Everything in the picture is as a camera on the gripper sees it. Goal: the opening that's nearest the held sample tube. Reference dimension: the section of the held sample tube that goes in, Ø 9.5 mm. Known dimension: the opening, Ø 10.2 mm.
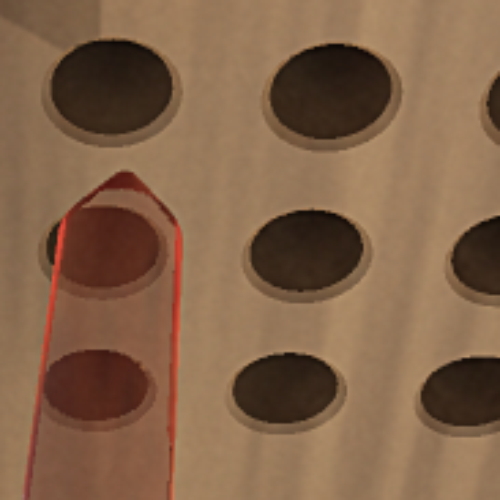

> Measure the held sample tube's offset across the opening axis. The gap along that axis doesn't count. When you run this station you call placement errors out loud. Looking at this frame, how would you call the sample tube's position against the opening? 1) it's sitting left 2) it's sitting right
2
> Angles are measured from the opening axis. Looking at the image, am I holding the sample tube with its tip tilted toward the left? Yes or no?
No
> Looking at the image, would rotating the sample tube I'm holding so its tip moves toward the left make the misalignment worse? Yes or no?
No
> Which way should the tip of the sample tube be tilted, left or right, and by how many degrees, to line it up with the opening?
Left, 4 degrees
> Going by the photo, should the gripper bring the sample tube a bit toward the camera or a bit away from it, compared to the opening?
A bit toward the camera, 1 mm.
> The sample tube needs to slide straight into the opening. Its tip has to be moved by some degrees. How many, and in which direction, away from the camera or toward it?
10 degrees, toward the camera.
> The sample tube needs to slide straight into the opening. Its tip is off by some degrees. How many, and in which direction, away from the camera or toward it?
10 degrees, away from the camera.
